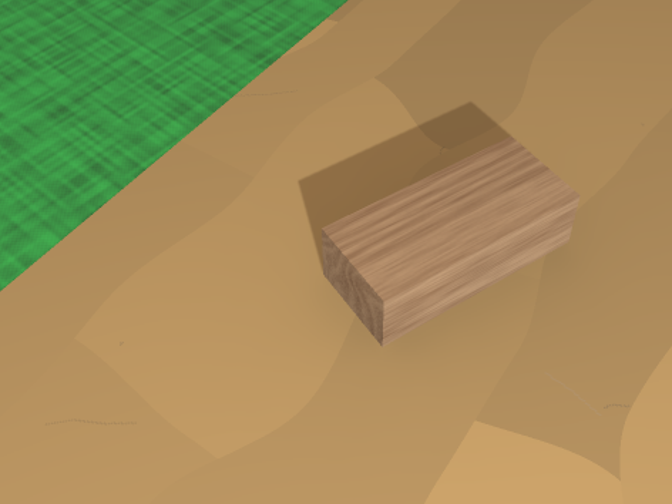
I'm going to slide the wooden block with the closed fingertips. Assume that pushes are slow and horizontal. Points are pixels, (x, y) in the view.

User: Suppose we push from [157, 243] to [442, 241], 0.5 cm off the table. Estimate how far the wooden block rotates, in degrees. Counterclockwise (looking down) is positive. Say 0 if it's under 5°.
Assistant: 16
